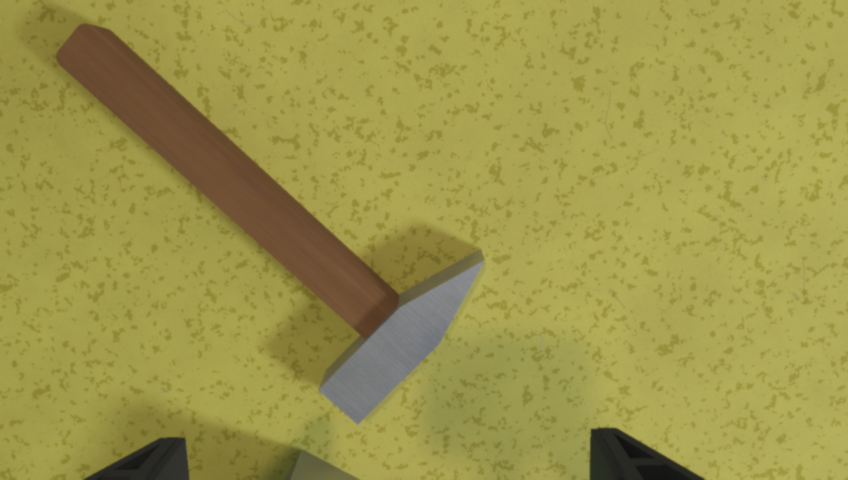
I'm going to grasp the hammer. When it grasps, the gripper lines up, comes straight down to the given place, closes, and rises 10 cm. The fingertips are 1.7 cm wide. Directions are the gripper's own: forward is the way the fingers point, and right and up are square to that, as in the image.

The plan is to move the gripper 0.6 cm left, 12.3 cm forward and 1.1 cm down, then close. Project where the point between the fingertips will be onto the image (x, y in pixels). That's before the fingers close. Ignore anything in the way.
(390, 332)

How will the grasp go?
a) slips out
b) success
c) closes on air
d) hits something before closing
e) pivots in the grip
b

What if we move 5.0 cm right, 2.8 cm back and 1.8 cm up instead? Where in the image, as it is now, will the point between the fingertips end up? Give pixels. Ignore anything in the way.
(671, 448)
